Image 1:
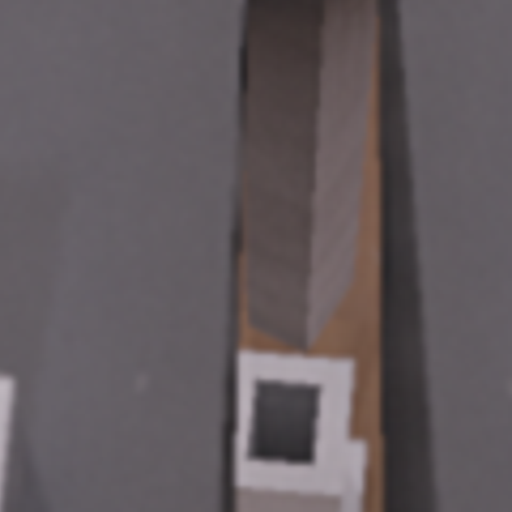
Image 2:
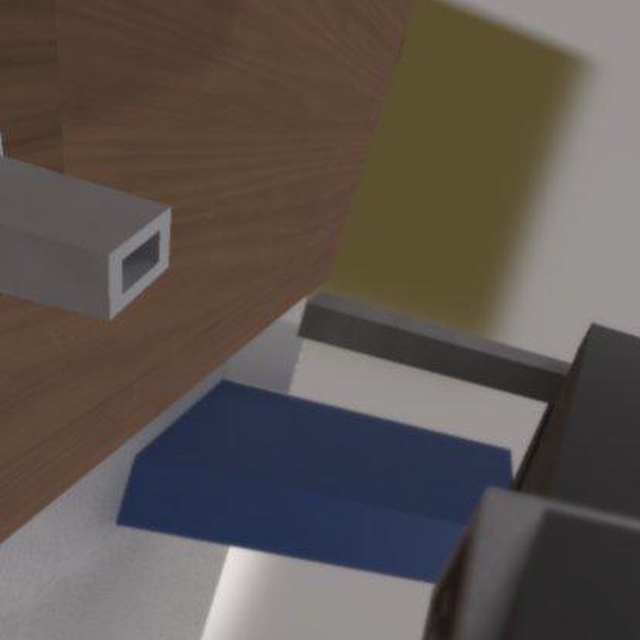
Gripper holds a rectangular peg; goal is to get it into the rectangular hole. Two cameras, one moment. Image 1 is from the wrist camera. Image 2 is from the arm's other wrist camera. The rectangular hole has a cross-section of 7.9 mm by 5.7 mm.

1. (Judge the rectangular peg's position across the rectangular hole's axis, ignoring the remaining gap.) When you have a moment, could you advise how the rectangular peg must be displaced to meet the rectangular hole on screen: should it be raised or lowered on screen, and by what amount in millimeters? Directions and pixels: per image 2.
Raised, 1 mm

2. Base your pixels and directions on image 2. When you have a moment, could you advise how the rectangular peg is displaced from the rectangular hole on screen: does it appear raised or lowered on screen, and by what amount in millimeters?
Lowered, 1 mm

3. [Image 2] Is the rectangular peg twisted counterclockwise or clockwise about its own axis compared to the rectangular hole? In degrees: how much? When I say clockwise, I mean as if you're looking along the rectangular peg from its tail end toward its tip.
24° clockwise

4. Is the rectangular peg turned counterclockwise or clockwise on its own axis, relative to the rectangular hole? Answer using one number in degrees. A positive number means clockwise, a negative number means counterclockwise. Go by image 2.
24

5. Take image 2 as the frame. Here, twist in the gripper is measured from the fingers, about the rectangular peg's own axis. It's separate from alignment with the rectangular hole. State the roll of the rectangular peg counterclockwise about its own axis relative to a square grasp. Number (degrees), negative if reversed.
-29

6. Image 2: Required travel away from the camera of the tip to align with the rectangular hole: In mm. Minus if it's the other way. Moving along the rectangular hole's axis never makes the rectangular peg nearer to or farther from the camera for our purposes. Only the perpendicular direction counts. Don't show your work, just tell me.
-1

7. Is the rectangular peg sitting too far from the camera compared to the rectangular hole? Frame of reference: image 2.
Yes

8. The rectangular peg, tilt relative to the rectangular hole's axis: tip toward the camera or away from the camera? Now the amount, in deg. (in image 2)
0°

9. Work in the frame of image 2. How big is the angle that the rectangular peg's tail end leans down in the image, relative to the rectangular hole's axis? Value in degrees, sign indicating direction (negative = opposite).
0
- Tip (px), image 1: (300, 302)
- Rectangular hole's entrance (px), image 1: (284, 421)
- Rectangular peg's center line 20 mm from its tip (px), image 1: (306, 157)
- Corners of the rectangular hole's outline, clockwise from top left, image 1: (255, 378), (322, 384), (314, 466), (245, 460)
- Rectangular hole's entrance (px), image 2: (141, 261)
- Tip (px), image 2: (309, 312)
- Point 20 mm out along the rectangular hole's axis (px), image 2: (298, 305)
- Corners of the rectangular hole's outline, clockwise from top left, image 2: (122, 260), (160, 229), (158, 262), (122, 294)
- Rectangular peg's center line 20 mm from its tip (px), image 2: (447, 351)
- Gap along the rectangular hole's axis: 22 mm
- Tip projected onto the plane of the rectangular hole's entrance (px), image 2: (141, 266)
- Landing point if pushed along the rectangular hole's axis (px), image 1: (295, 421)

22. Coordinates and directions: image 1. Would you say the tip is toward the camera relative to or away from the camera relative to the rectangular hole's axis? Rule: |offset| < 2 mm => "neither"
neither

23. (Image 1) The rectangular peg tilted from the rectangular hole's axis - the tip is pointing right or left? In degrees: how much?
0°
